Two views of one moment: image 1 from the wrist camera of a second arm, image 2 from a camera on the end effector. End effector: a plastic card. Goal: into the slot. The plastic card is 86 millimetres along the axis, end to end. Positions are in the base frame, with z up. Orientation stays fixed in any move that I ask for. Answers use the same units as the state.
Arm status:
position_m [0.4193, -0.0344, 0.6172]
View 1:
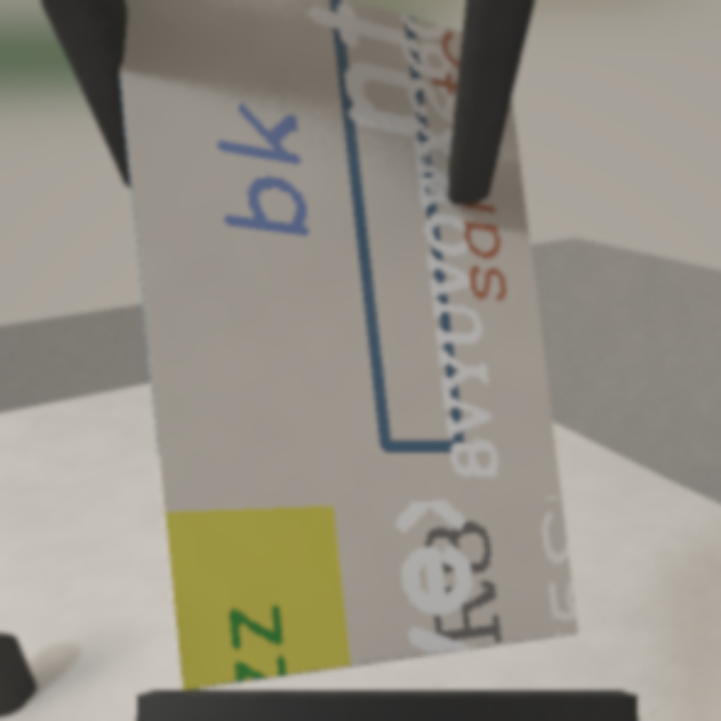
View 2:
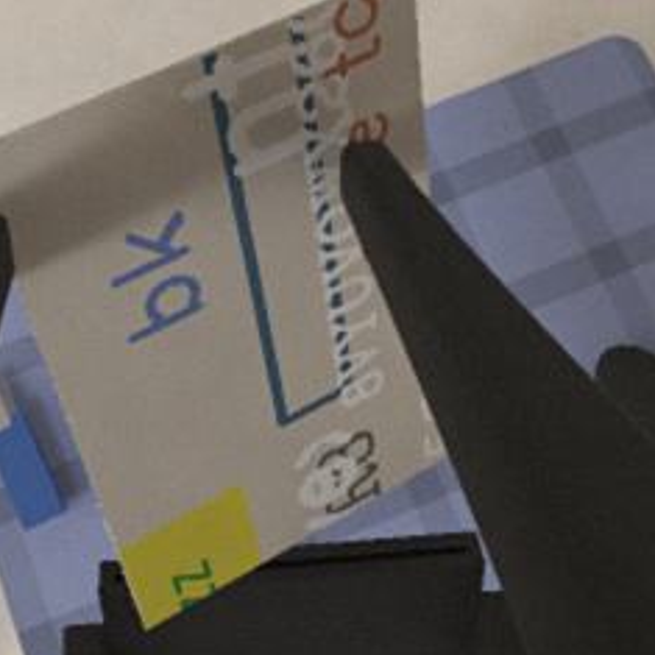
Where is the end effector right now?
[0.4193, -0.0344, 0.6172]

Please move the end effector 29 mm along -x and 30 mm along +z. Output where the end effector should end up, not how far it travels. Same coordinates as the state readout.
[0.3903, -0.0344, 0.6472]
